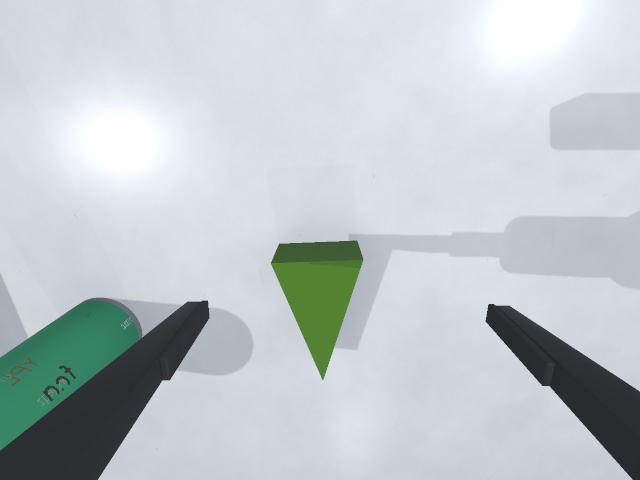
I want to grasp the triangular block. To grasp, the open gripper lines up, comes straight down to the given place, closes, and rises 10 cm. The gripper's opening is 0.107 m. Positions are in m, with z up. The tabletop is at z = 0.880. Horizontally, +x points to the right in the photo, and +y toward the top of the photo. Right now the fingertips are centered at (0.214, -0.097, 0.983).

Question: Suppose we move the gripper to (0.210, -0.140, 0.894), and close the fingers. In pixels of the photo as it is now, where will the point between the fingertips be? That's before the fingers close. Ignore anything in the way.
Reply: (330, 303)

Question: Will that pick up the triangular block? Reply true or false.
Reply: true

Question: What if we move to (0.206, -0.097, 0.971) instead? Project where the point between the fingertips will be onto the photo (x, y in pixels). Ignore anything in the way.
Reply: (326, 295)

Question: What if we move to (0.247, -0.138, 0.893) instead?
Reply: (384, 300)

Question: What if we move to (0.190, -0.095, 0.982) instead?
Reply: (283, 303)

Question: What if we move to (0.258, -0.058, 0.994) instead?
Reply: (486, 218)

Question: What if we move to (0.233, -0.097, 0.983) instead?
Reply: (394, 310)

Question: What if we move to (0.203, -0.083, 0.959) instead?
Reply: (319, 254)

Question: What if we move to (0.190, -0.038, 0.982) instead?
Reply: (278, 152)

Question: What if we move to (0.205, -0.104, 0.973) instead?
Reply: (323, 313)
